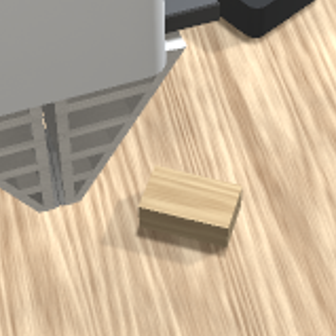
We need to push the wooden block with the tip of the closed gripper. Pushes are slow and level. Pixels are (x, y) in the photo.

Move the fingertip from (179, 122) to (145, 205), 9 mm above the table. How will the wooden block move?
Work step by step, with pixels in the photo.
In the photo, it goes mostly down.
The center of mass is at (190, 206).
The push's line passes left of the center of mass.
Pushing down, left of the center of mass, turns it counterclockwise.
Answer: It slides, and turns counterclockwise by about 45° (seen from above).
